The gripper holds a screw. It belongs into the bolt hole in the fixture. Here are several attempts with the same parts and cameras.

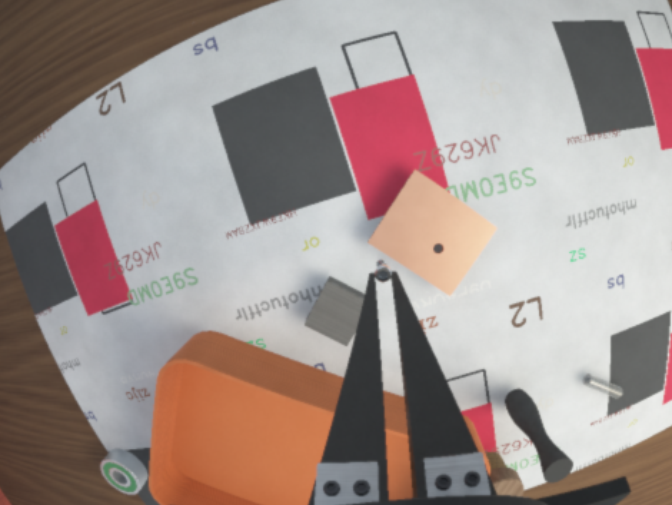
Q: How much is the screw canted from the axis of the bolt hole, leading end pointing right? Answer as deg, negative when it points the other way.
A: 0
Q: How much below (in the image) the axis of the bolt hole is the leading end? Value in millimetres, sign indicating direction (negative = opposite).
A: 4.4

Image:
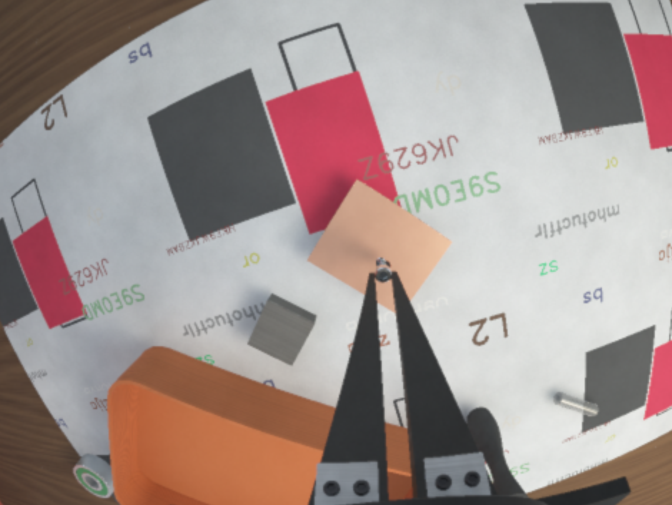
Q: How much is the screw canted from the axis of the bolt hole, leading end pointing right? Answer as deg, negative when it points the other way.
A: 0
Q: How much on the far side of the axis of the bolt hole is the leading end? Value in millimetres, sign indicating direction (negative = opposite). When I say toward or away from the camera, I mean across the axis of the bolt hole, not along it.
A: -3.9

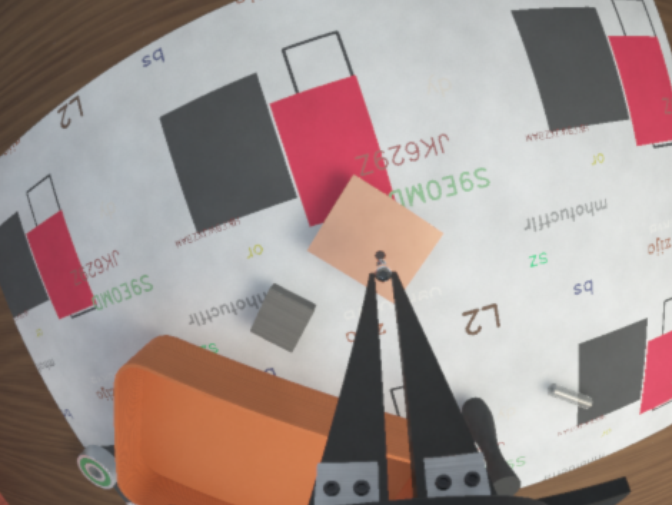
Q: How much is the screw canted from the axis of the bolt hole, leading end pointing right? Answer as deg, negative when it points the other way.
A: 0
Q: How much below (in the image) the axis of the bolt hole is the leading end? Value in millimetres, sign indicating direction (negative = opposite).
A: 0.0

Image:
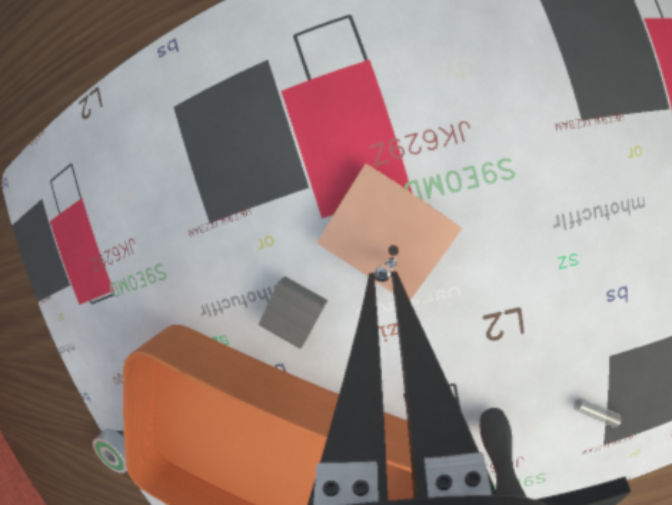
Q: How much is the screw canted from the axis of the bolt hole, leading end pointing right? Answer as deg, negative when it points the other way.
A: 11
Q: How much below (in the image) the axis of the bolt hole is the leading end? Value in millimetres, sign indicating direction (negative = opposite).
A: 4.3

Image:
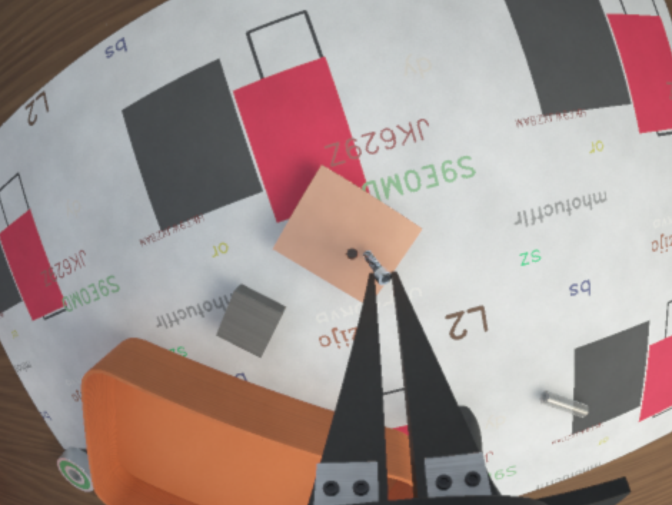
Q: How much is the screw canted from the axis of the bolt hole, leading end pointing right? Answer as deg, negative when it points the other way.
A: -24
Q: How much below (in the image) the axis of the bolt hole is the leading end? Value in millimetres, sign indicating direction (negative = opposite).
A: -0.8

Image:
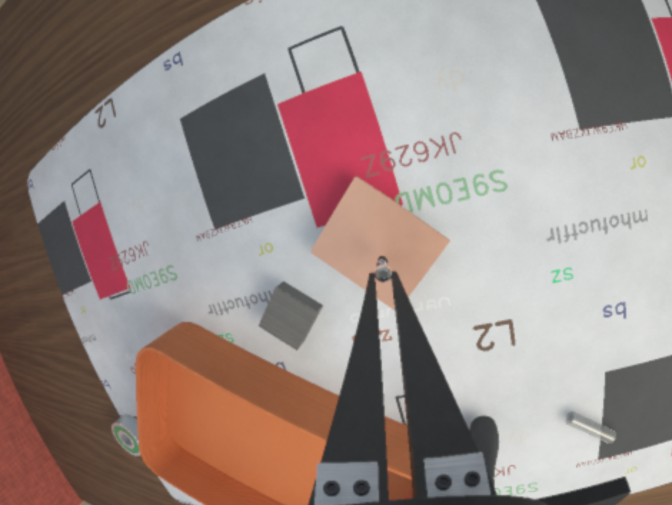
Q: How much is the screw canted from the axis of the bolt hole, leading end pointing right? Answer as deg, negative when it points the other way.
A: -13
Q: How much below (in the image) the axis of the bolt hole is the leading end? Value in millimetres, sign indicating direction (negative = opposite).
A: -1.4

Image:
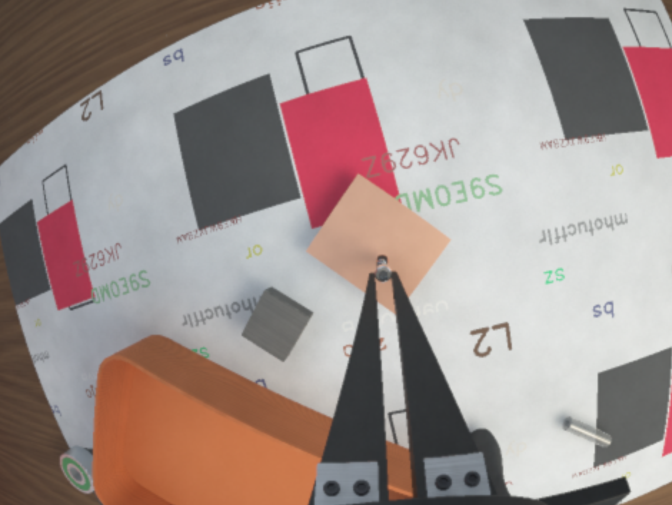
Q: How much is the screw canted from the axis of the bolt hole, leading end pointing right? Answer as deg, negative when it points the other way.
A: -4
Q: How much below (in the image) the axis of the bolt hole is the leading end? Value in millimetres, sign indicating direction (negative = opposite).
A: 1.1

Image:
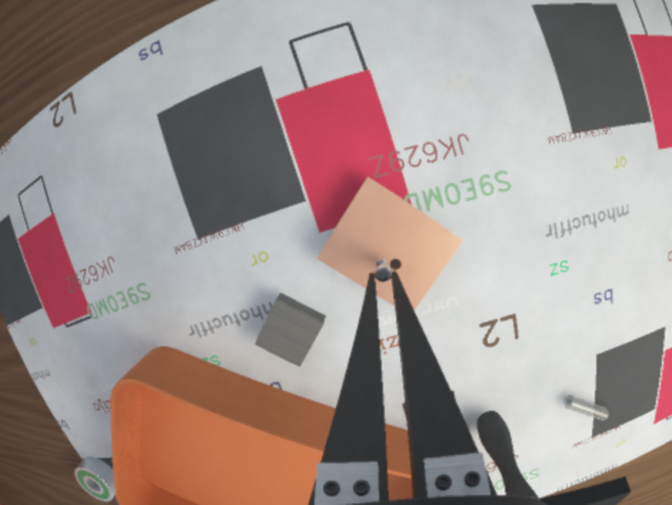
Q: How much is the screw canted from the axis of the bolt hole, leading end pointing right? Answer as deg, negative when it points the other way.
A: 0
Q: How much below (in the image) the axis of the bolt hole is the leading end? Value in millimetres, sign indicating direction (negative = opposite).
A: -0.9
